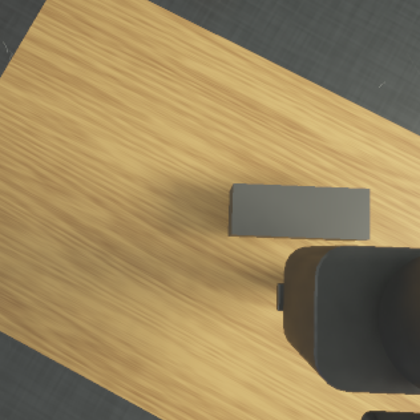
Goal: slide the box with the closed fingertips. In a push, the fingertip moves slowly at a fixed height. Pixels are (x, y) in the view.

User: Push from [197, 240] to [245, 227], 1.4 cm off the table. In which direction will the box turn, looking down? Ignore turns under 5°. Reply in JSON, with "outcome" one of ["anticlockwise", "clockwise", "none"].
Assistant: {"outcome": "none"}
